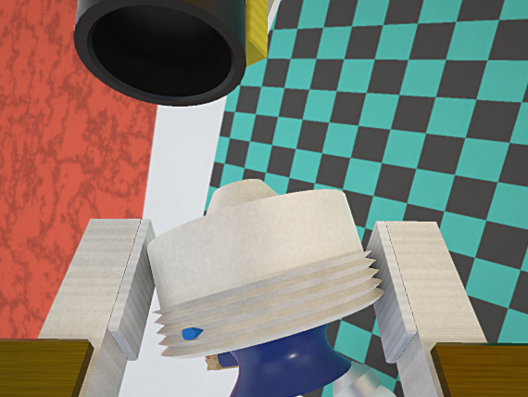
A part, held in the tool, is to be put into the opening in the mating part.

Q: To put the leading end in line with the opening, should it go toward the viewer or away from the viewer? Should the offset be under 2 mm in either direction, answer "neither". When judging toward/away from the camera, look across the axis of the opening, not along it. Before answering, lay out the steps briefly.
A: Leading end at [238, 188], opening at [164, 62]
Gap along the axis ≈ 11.6 mm
Pushed straight in, it lands at [237, 145]
Its miss has a component of 75.2 px away from the viewer
Scale that way ≈ 2.47 px/mm
Offset = 75.2 / 2.47 = 30.4 mm
Answer: Toward
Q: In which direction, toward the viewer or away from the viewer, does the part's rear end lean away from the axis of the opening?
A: Away
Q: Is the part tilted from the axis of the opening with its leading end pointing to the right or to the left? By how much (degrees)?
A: Left, 15°
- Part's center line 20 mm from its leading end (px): [259, 267]
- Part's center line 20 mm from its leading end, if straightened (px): [238, 269]
